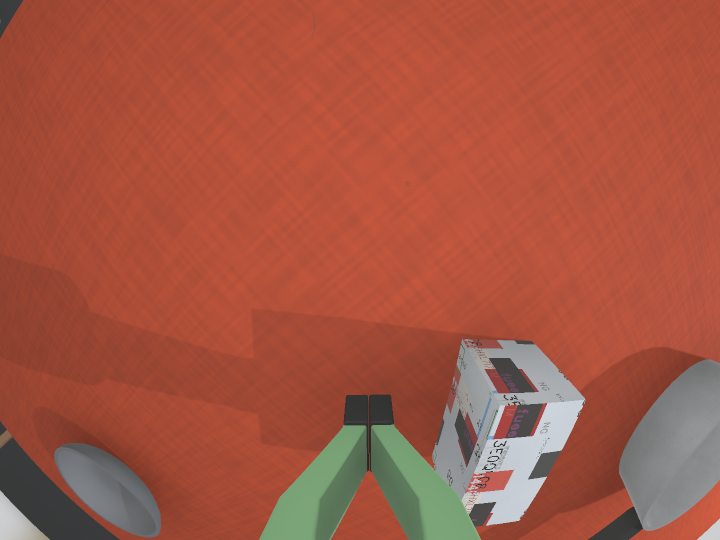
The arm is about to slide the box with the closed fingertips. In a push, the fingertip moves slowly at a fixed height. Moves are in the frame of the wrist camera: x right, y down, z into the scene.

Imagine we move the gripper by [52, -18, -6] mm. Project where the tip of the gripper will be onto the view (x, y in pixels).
[504, 376]

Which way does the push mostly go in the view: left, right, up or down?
right

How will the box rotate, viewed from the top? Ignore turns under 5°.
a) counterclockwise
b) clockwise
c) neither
b

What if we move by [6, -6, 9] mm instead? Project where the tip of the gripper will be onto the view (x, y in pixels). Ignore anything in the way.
[383, 398]

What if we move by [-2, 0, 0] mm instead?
[363, 420]
